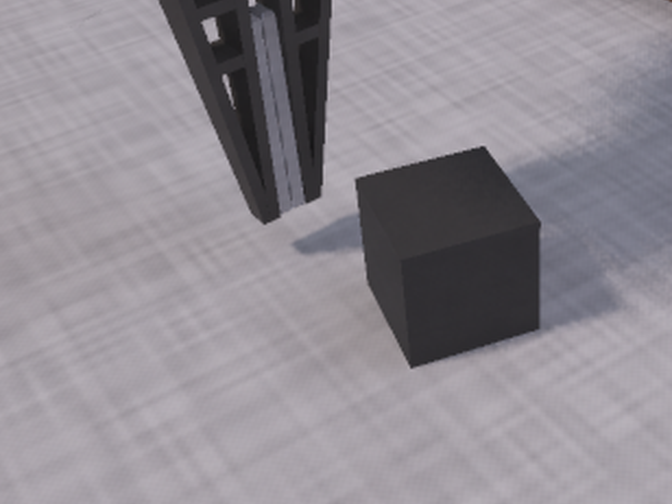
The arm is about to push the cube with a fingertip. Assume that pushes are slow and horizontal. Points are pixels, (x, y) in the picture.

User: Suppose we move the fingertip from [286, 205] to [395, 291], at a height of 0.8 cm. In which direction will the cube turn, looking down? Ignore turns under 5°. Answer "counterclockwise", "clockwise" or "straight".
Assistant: counterclockwise

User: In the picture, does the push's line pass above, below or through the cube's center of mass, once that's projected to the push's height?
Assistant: Below it

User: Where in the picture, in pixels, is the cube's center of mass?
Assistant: [448, 254]

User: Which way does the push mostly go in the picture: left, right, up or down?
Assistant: right
